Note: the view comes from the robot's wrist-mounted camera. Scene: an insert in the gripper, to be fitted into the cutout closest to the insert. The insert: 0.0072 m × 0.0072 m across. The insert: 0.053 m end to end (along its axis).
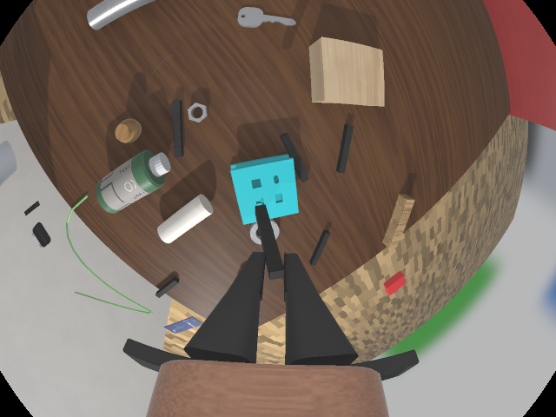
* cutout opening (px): x=256, y=183
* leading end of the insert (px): x=260, y=209
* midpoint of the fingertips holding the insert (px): x=274, y=256
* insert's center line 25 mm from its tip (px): x=266, y=235
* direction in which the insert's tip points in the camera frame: [-0.22, -0.60, 0.77]

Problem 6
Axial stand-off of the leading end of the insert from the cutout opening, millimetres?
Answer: Hard to tell from this far: probably 39 to 58 mm. A closer look would settle it.
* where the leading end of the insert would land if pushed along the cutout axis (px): x=253, y=184
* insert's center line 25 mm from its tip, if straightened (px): x=266, y=229

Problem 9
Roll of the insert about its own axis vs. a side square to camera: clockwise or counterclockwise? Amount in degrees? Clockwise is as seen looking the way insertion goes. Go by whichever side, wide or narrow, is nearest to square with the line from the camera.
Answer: Unclear from this view: somewhere between 17° clockwise and 14° counterclockwise. A closer look or another angle would help.

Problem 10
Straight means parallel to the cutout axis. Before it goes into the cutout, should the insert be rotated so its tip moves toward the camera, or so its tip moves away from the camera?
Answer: It should be rotated so its tip moves away from the camera.

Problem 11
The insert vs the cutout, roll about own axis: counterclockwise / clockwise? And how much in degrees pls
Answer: Hard to tell from this view: somewhere between 27° clockwise and 5° counterclockwise. A closer look or another angle would help.
